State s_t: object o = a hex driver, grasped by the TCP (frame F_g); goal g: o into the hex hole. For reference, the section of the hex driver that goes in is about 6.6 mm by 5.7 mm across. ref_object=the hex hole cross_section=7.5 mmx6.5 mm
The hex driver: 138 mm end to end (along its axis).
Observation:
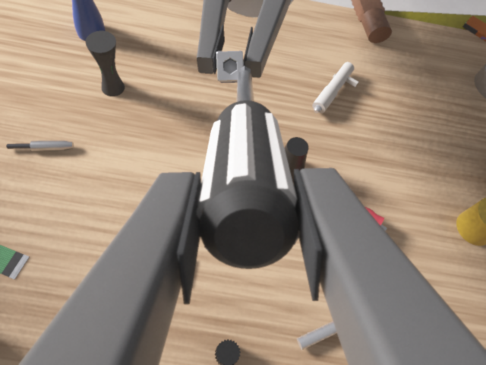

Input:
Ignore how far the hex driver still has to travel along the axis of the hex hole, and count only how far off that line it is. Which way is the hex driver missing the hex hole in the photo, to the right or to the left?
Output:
It's missing it to the right.

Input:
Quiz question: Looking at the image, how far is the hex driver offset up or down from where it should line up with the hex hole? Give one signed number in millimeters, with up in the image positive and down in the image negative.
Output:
-3 mm

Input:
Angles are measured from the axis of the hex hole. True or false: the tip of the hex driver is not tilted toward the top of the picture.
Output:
False

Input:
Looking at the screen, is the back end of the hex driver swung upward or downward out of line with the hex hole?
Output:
downward
